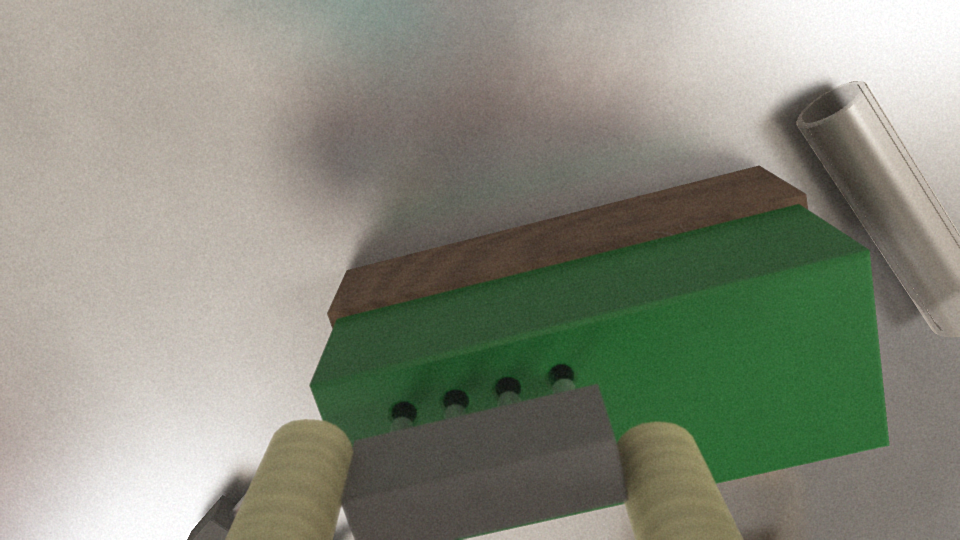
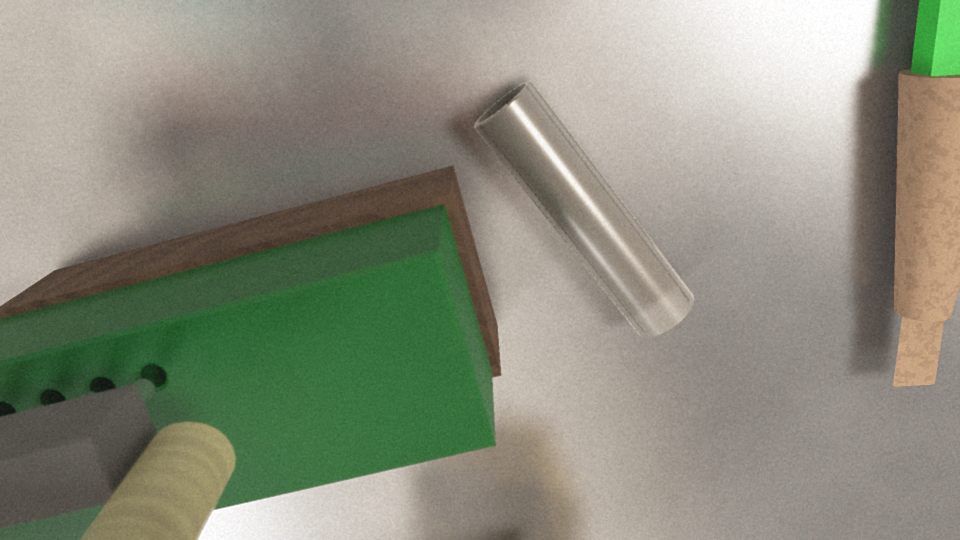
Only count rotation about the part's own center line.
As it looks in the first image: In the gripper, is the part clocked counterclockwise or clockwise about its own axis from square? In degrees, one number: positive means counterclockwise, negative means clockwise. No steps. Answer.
15.4
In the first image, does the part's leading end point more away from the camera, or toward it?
Away
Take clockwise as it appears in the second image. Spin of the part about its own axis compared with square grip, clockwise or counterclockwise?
Counterclockwise
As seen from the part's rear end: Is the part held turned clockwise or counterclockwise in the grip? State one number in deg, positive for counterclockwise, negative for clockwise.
15.4
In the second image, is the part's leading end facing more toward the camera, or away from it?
Away
